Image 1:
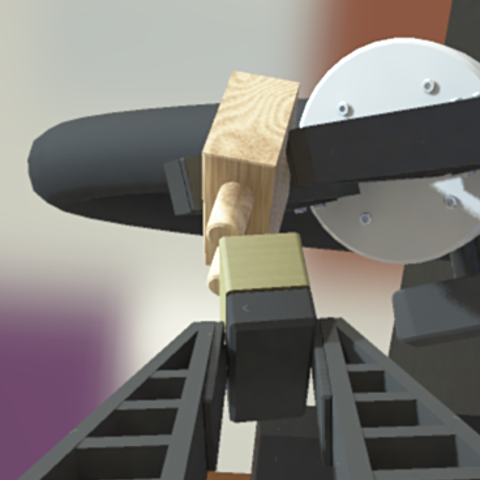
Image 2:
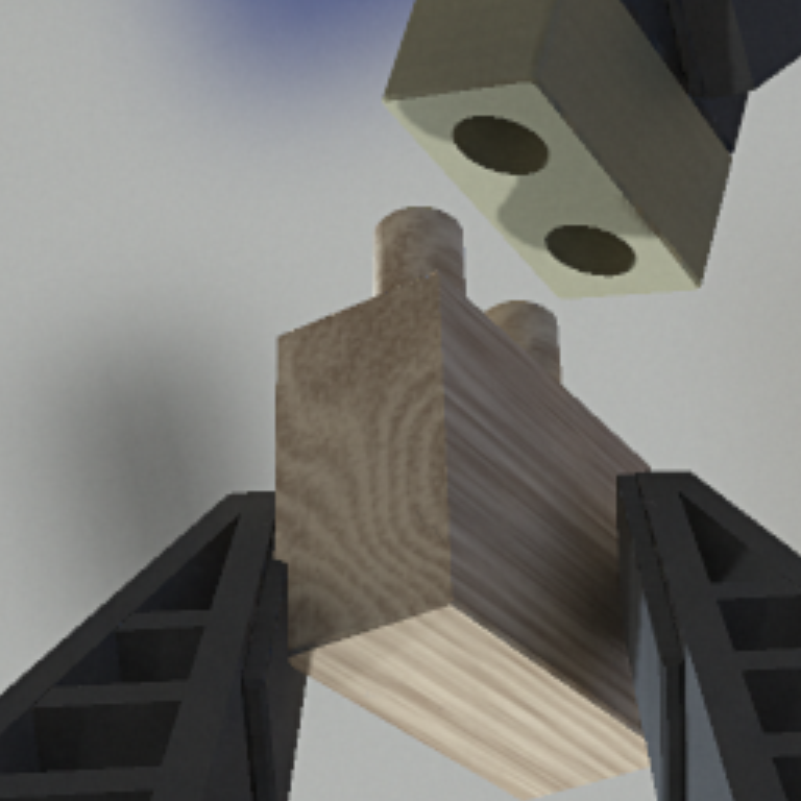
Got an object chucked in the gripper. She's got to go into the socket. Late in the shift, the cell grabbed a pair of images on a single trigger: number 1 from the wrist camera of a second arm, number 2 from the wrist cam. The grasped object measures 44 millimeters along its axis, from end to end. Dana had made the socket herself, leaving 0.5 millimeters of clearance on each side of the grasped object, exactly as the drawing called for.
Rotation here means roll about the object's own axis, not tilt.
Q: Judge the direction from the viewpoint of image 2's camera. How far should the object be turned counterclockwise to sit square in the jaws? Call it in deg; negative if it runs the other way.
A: -30.0
